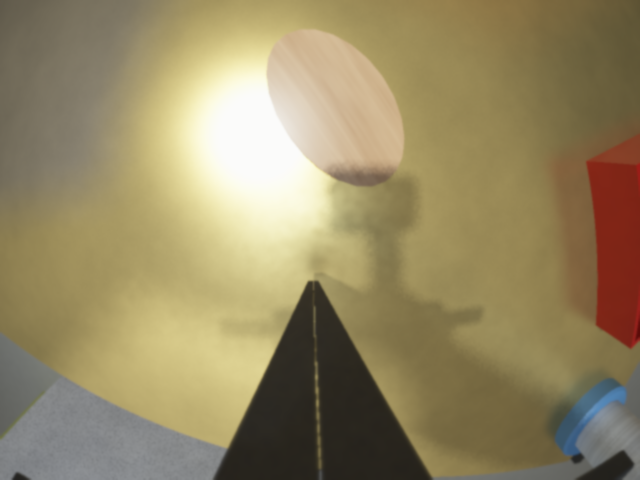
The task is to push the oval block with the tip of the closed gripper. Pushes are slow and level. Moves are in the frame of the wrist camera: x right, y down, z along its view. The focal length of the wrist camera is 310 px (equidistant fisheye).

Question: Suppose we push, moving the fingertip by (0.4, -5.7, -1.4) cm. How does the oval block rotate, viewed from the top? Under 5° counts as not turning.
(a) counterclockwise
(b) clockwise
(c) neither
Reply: c

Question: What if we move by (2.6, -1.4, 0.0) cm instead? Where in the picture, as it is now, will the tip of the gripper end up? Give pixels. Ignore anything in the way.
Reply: (371, 254)

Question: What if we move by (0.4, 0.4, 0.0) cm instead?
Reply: (322, 295)

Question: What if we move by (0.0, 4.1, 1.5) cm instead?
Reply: (314, 360)

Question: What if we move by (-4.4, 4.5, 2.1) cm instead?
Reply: (233, 360)
